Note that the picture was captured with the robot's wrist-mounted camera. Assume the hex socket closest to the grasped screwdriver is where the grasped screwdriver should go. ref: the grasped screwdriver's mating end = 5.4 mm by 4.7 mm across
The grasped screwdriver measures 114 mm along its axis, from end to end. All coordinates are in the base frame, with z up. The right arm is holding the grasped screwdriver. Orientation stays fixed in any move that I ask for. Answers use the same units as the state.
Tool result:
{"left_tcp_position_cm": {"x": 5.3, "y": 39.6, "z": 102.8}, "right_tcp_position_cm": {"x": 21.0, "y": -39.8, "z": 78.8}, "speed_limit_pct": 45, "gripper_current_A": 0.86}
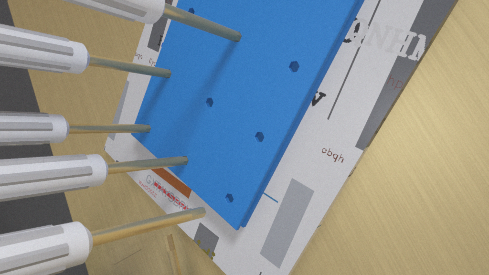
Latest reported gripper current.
0.86 A

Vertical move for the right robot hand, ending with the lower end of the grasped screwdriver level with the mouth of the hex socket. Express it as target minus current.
{"x": 0.0, "y": 0.0, "z": -1.9}

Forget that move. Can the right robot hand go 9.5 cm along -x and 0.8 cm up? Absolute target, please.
{"x": 11.5, "y": -39.8, "z": 79.6}
